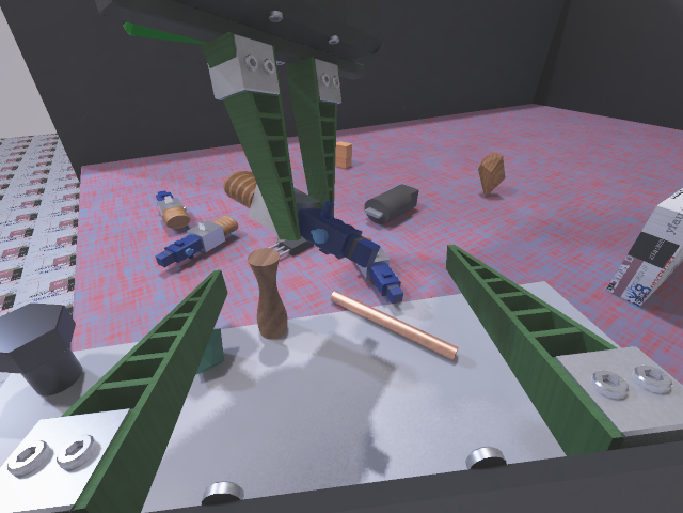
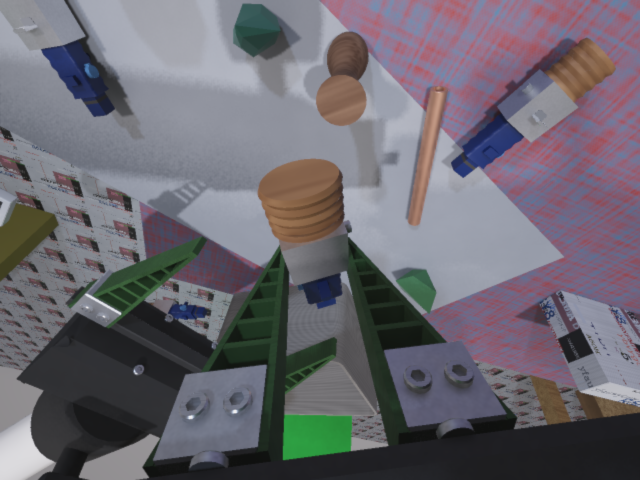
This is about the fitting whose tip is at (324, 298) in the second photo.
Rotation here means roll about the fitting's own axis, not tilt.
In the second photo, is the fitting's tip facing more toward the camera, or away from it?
Away
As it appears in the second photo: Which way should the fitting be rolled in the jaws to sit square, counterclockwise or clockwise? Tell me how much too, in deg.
Clockwise, 10 deg
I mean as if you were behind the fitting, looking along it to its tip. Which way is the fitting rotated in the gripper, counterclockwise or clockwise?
Counterclockwise
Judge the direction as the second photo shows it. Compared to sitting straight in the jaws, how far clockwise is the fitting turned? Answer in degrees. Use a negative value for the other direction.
-10
